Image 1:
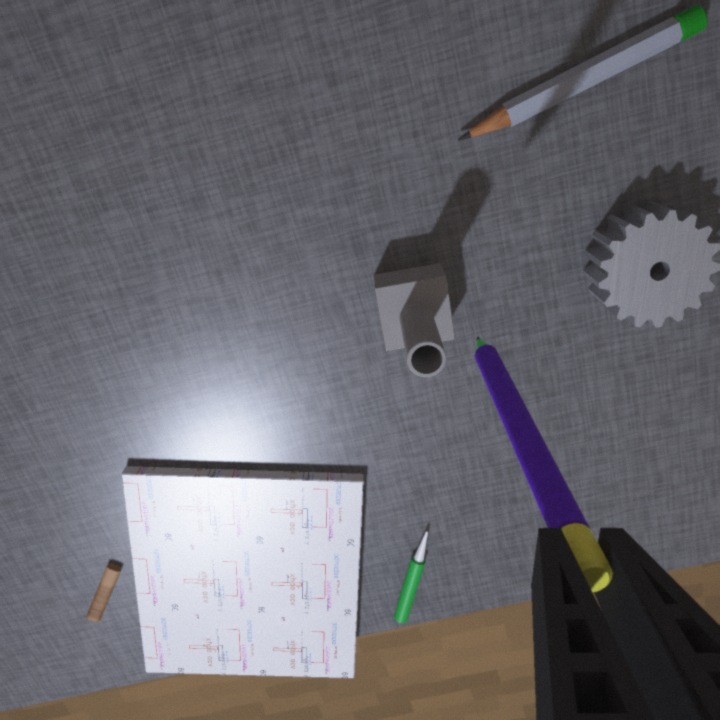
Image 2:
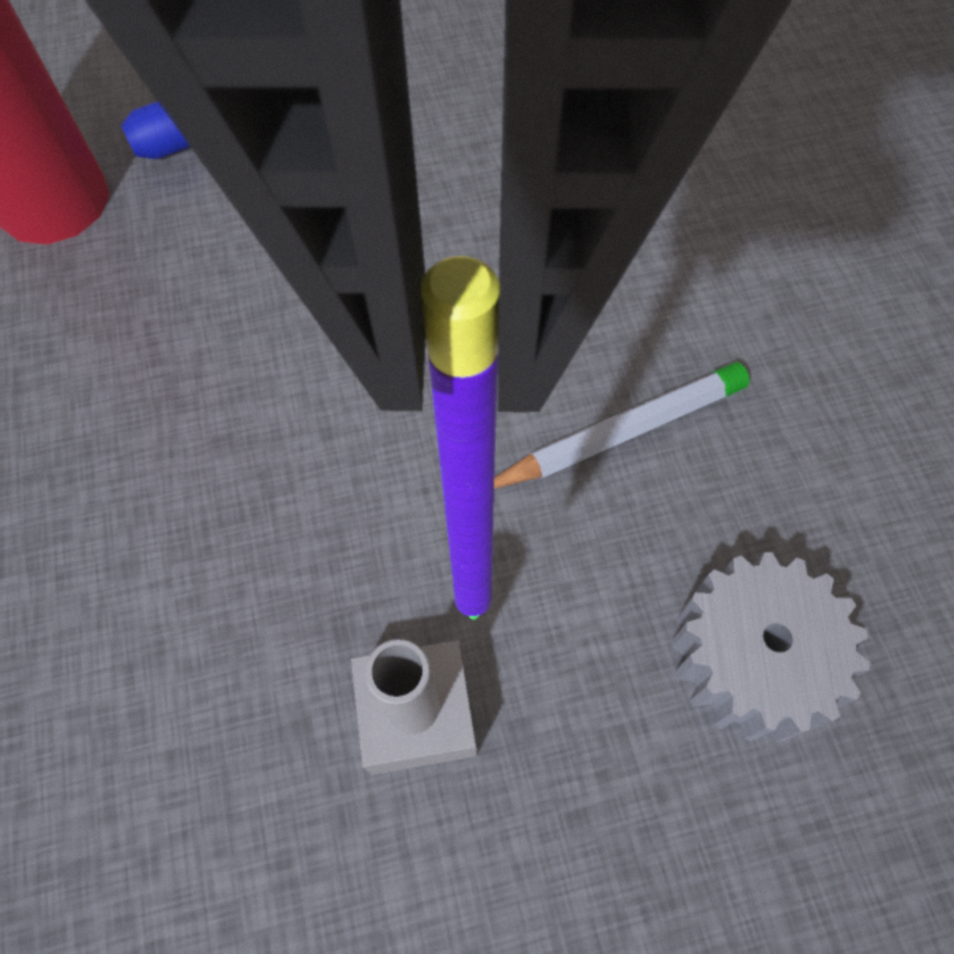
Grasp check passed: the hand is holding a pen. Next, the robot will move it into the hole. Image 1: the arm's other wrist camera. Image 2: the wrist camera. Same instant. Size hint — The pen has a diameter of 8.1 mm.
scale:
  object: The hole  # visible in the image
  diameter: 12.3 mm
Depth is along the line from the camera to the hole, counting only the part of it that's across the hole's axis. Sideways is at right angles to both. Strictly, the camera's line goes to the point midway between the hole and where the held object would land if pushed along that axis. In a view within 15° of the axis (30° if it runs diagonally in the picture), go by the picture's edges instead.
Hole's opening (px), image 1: (426, 359)
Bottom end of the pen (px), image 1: (477, 337)
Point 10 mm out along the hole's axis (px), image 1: (429, 370)
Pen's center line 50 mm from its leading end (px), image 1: (505, 396)
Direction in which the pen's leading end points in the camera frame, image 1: [0.00, -0.38, 0.92]
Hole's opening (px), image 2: (397, 670)
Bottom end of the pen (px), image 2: (473, 619)
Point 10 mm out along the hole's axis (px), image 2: (393, 661)
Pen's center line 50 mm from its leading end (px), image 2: (471, 547)
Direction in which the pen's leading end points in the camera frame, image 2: [0.01, 0.42, 0.91]
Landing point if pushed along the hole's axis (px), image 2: (474, 624)
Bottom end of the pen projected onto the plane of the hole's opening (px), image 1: (475, 332)
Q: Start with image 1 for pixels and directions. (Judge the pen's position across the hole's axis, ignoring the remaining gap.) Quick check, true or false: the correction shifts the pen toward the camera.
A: False
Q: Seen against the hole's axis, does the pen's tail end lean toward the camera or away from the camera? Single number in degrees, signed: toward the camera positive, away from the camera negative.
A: 0
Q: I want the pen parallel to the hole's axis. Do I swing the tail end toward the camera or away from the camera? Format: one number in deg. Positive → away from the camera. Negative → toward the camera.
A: 0
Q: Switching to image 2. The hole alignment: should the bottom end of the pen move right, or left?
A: Left
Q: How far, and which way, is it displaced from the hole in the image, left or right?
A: 18 mm right
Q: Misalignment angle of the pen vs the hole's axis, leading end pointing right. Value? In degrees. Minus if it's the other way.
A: 0
